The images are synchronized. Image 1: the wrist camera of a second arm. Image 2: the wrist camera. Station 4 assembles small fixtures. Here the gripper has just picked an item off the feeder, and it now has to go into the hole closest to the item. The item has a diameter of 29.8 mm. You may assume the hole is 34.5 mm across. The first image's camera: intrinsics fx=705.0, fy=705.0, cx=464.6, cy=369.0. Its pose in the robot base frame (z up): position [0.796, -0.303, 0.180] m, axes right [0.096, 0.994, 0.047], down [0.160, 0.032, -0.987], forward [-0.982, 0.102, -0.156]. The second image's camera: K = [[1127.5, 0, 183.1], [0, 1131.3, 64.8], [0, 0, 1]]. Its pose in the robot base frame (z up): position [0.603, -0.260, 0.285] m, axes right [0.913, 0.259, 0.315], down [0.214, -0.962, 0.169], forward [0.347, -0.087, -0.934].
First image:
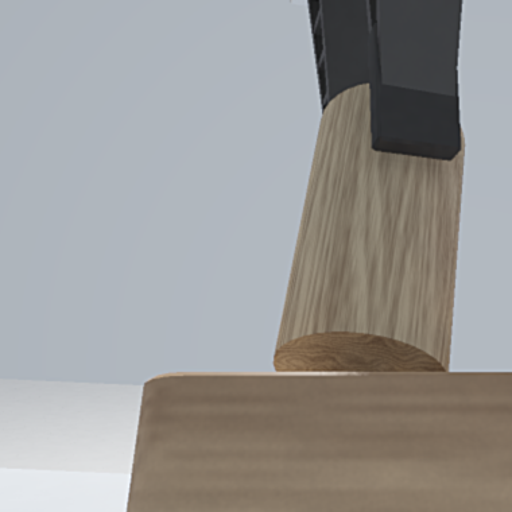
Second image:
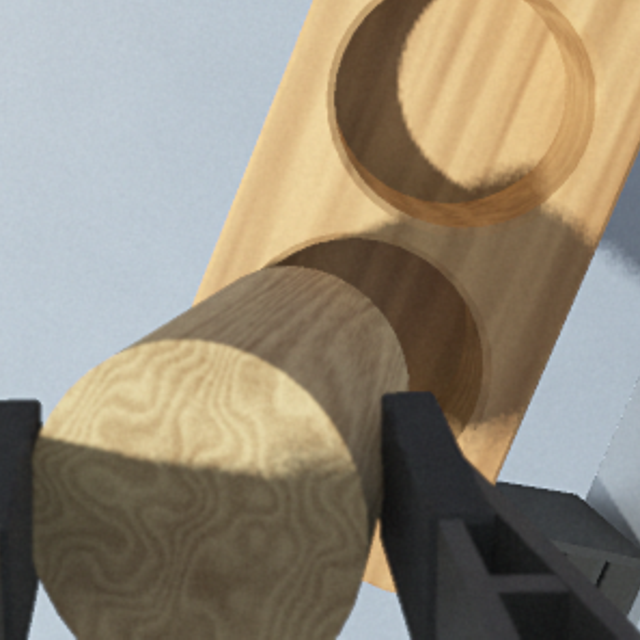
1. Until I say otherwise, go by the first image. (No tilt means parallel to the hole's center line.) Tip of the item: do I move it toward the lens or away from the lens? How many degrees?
Away from the lens, 9°

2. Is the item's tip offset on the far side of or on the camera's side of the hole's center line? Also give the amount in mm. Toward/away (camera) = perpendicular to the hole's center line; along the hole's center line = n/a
Far side, 8.2 mm

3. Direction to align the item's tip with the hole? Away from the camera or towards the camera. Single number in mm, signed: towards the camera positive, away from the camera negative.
+8.2

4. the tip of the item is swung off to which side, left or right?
left
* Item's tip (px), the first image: (361, 375)
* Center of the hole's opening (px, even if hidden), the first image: (370, 414)
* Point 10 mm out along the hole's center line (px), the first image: (372, 353)
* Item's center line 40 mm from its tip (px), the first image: (386, 192)
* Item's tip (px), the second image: (292, 381)
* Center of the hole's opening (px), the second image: (355, 364)
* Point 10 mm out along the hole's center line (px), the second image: (357, 389)
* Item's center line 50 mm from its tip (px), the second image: (200, 505)
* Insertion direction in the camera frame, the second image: [0.12, -0.06, 0.99]
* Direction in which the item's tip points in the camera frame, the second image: [0.25, 0.05, 0.97]
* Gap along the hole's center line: 8.7 mm
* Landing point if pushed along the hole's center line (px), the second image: (294, 360)
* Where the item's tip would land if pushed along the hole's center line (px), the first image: (359, 424)
